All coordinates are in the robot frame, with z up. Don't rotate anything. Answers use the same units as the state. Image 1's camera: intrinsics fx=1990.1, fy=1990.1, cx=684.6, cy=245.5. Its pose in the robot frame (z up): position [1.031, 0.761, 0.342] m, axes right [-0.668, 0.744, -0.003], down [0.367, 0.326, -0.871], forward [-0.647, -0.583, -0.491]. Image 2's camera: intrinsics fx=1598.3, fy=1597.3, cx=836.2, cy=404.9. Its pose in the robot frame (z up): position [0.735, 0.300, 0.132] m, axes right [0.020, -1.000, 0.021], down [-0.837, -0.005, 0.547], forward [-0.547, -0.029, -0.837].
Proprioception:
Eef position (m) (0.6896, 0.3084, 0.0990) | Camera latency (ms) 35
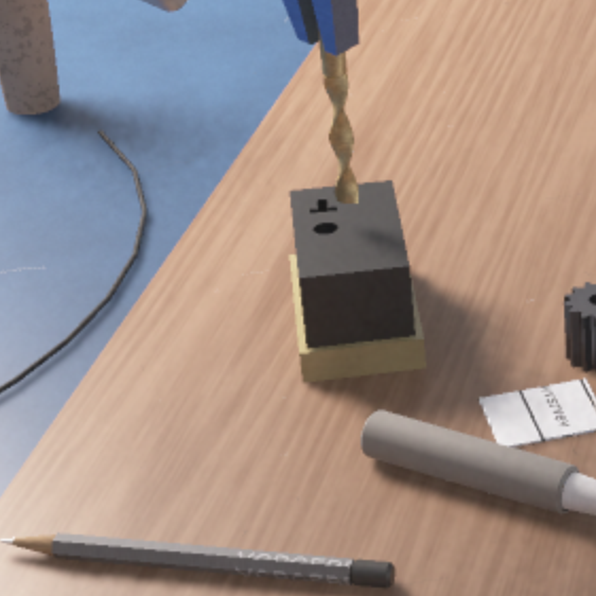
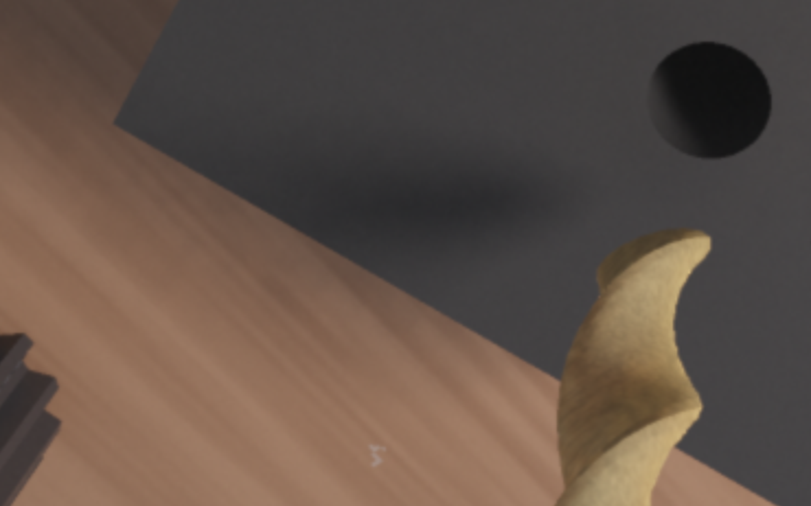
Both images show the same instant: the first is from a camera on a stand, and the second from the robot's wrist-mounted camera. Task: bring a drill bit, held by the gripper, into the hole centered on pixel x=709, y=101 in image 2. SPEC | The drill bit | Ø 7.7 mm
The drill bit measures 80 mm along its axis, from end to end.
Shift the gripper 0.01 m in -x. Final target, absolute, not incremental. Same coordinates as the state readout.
(0.6796, 0.3084, 0.0990)
